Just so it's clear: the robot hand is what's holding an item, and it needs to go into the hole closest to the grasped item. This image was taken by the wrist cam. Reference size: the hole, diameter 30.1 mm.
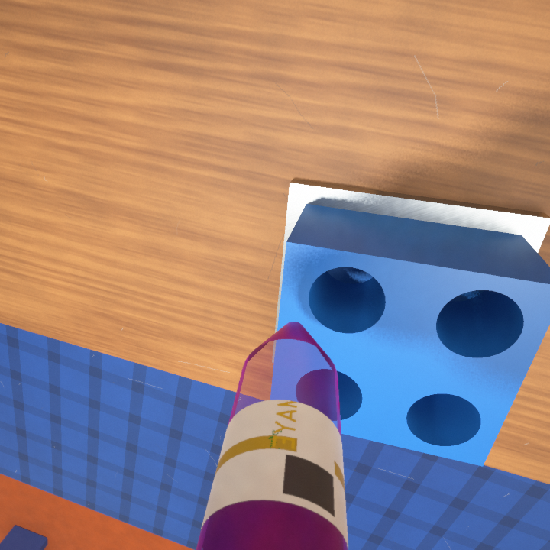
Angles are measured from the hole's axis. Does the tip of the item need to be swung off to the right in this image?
Yes.

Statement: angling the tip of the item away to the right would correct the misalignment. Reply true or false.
true

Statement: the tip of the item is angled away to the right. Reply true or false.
false

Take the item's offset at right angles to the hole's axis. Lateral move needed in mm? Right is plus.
17 mm

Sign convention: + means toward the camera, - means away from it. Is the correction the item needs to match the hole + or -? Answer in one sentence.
The correction is +.
